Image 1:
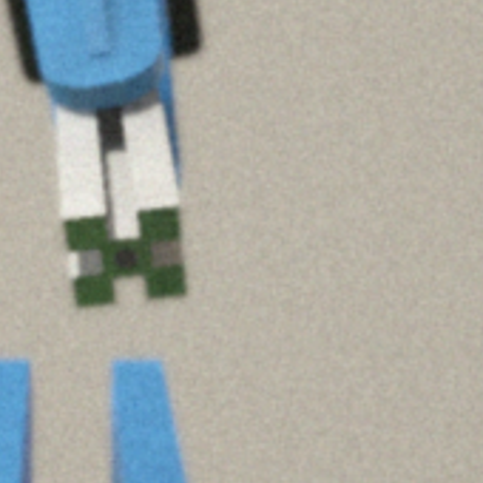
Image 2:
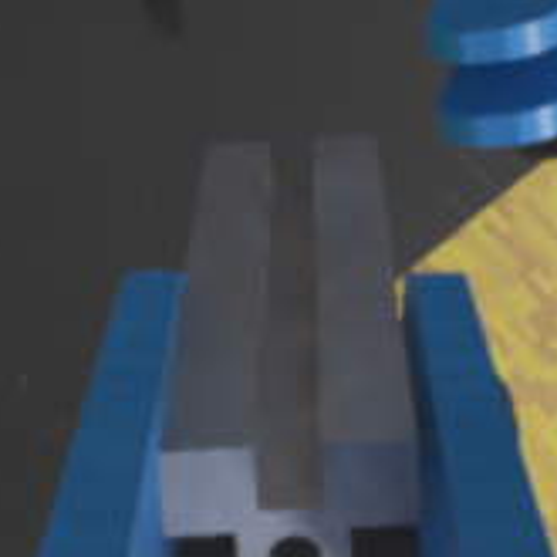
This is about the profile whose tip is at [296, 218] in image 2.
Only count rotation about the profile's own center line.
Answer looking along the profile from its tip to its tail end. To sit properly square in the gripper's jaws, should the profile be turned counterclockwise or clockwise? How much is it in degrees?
counterclockwise, 4 degrees

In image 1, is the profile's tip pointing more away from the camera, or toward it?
toward
